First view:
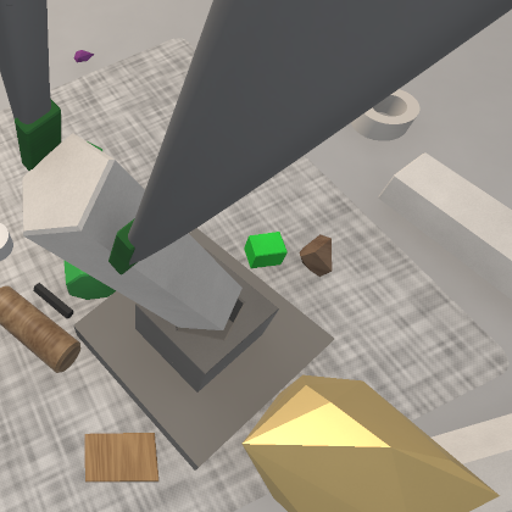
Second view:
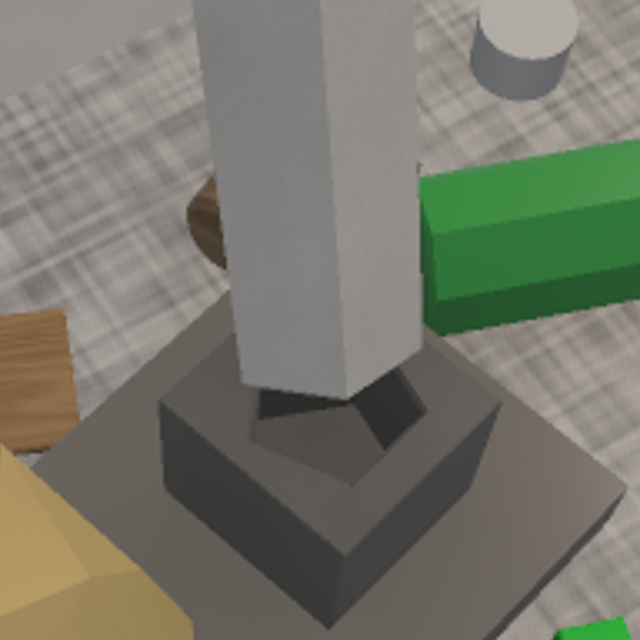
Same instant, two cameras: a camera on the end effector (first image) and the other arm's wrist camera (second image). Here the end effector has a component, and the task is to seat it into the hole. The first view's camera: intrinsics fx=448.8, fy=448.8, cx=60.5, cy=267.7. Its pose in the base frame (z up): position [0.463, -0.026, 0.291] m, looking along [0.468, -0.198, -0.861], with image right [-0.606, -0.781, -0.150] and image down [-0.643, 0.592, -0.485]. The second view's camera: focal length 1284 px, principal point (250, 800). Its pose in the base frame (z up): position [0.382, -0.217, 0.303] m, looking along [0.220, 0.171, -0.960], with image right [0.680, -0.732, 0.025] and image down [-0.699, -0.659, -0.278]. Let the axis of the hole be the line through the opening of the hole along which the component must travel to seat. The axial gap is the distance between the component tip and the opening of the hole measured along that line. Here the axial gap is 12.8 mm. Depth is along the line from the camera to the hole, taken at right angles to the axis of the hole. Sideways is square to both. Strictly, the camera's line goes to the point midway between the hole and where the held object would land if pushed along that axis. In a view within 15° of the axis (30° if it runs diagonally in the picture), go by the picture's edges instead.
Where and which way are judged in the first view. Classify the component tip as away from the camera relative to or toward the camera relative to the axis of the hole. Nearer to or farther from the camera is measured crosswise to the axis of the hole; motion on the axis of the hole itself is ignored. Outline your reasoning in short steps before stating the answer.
The first view: tip at (204, 299), hole at (205, 306)
The second view: tip at (326, 357), hole at (331, 400)
Let g be the gap along the axis, d the offset away from the first view's camera, and s the offset to the right in the first view
s ≈ -1.3 mm
In the first view it looks 3.4 mm out along the axis: 0.43 g + 0.9 d + 0.01 s = 3.4
In the second view it looks 8.4 mm out along the axis: 0.56 g - 0.08 d - 0.83 s = 8.4
Solving: g = 12.7 mm, d = -2.3 mm
Answer: Toward
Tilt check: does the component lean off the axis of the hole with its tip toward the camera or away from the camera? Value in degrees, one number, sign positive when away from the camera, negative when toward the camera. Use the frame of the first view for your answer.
16
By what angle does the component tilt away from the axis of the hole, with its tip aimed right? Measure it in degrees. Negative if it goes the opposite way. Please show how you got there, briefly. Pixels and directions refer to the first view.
Tip at (204, 299)
50 mm back along its center line: (163, 266)
If it were straight, that would be at (219, 249)
The difference has a component of 48.6 px left
At about 2.39 px/mm, that's 48.6 / 2.39 = 20.3 mm
Its upper end leans asin(20.3 / 50) = 24° that way, so its tip points right
Answer: 24
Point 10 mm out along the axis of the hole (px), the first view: (207, 298)
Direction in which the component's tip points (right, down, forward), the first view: [0.60, 0.34, 0.73]
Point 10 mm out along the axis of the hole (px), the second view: (335, 373)
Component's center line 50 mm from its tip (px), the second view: (306, 101)
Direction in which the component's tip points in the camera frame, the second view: [0.12, 0.68, 0.72]
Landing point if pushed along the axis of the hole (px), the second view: (322, 392)
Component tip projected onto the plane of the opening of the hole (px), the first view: (201, 309)
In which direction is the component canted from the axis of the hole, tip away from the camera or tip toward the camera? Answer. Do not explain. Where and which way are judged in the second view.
Toward
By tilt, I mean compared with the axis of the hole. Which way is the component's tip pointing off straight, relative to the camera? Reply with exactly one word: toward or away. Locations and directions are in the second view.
toward
